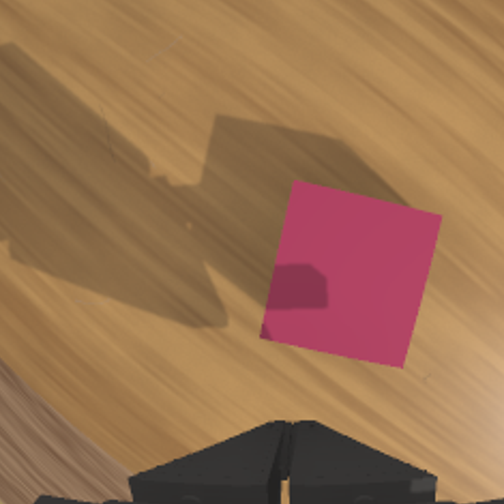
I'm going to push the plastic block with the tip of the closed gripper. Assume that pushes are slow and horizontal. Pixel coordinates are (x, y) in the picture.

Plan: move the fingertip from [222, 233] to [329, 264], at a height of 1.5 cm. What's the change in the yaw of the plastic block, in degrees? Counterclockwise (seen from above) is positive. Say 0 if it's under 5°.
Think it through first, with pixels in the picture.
In the picture, it goes mostly right.
The center of mass is at [347, 269].
The push's line passes through the center of mass.
Pushing right, through the center of mass, slides it with almost no turn.
Answer: 0
